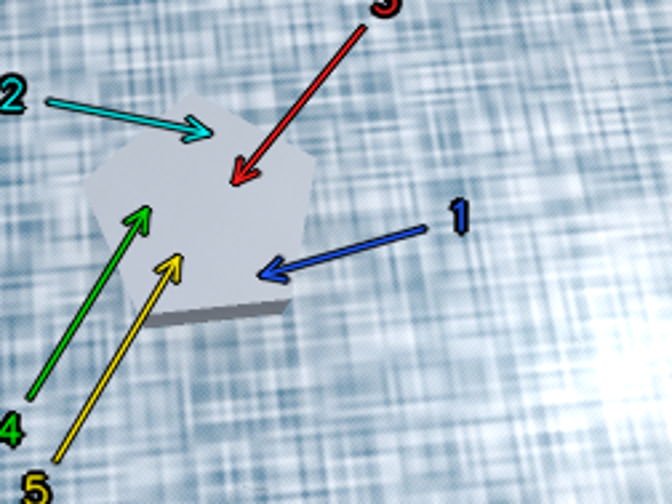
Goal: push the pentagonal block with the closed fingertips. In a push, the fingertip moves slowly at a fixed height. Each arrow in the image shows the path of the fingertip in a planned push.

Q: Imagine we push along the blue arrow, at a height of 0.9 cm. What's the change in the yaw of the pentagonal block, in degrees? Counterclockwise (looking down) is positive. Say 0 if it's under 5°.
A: -12
